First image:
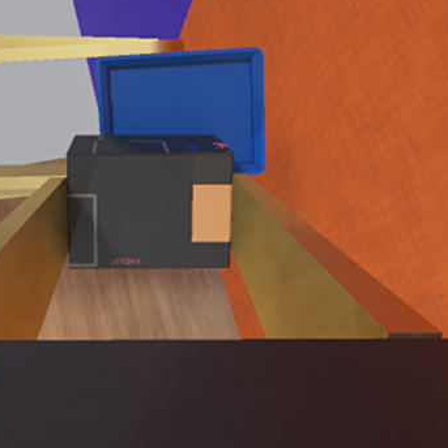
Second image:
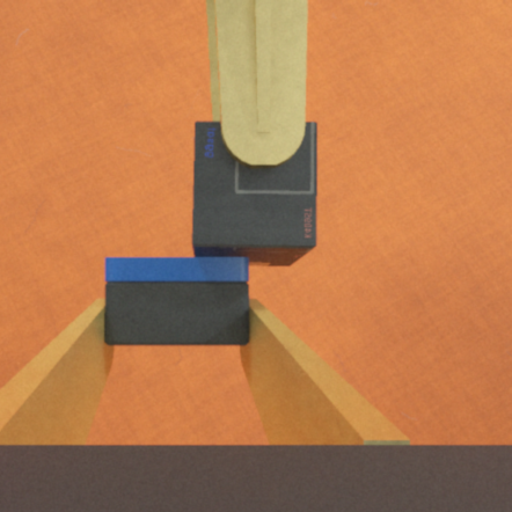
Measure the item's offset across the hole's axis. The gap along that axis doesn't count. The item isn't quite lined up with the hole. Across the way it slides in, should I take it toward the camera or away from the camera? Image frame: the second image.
away

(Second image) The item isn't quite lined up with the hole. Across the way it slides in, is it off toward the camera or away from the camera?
toward

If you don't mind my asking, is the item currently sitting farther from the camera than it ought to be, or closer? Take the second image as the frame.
closer

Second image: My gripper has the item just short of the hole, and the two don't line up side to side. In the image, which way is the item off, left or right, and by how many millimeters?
Right, 21.6 mm

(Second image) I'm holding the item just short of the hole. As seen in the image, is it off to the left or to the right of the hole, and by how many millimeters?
To the right, 21.6 mm

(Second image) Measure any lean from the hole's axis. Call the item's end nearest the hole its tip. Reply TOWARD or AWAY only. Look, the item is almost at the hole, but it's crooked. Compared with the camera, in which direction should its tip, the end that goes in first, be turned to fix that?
AWAY
